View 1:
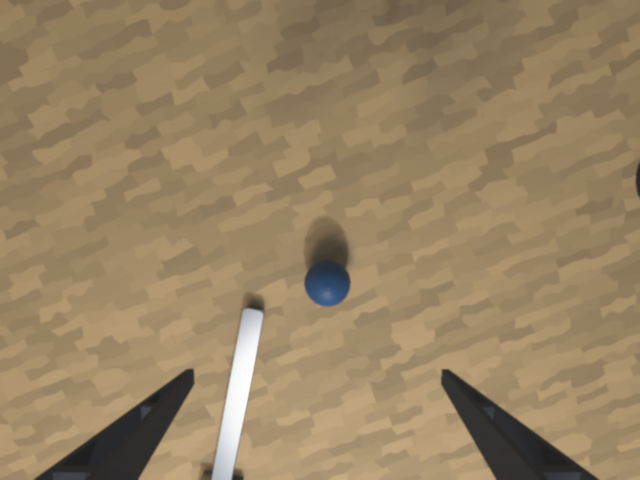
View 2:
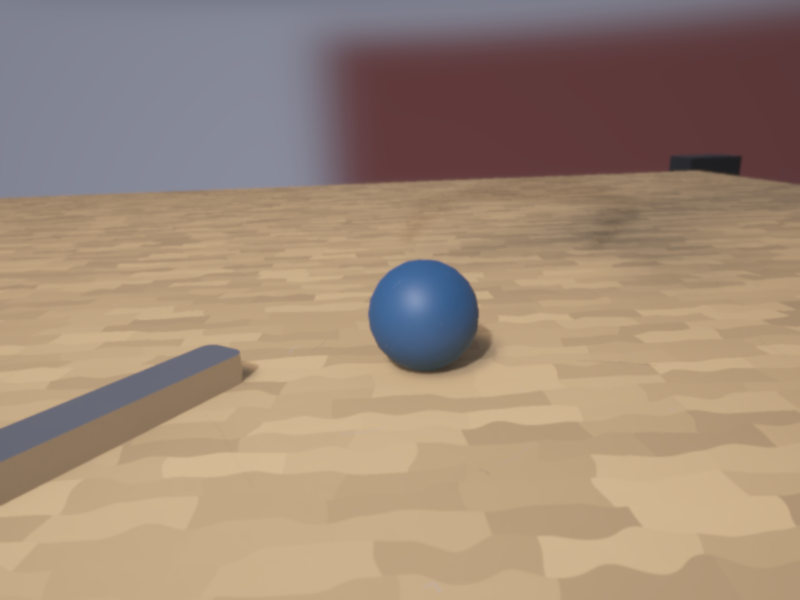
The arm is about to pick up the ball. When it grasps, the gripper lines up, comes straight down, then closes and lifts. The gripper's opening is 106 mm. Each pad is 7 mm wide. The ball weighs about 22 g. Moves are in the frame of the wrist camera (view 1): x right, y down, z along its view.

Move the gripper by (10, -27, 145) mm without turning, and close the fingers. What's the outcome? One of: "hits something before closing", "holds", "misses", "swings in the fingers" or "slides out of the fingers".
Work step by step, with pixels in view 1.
Open fingertips: (272, 274) and (387, 274)
Their height above the table: 12 mm
Way in: clear.
The fingers overlap it by 29 mm from their tips.
Width at the pads: 40 mm
Once gripped, the pads press on it about 10° from head-on.
Weight: about 22 g
Center of mass: (327, 282), 6 mm horizontally from the middle of where it's gripped
The pads can hold that.
Answer: holds

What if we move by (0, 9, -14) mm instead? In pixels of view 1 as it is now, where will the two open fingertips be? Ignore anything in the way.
(178, 417) and (456, 417)

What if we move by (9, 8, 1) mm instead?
(215, 393) and (461, 394)

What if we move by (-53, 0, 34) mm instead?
(124, 347) and (319, 347)

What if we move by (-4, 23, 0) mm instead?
(183, 430) and (430, 430)
